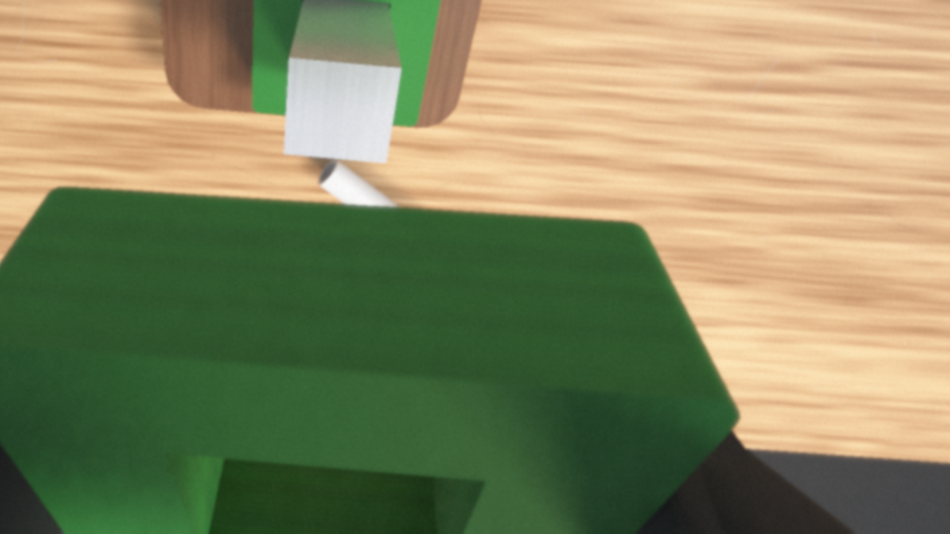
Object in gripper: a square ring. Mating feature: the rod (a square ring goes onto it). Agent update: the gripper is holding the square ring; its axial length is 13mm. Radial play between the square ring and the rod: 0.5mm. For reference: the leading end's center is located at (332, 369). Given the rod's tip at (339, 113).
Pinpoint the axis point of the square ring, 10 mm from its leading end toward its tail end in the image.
(324, 481)
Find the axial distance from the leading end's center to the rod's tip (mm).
59.4 mm
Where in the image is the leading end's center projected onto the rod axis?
(330, 388)
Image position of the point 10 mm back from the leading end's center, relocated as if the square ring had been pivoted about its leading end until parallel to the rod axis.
(329, 474)
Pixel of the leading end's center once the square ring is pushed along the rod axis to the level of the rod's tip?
(341, 100)
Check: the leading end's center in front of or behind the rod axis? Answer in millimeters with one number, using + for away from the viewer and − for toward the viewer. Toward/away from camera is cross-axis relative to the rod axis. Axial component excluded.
-2.7
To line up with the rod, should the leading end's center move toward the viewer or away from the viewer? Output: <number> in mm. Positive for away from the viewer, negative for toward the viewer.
2.7
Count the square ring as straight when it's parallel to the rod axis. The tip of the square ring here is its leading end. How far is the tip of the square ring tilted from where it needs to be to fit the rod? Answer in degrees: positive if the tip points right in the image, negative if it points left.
+2.1°
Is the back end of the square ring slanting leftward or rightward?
It slants leftward.
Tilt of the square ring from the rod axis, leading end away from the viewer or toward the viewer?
toward
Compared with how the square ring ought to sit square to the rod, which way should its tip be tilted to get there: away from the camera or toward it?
Away from the camera
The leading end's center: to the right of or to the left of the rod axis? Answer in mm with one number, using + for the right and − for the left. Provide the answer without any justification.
0.2
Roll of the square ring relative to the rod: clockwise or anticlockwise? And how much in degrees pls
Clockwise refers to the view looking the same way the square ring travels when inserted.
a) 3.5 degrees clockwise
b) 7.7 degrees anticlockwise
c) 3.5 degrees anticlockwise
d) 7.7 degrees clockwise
c
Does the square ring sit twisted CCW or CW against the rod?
It sits twisted 3.5° CCW.
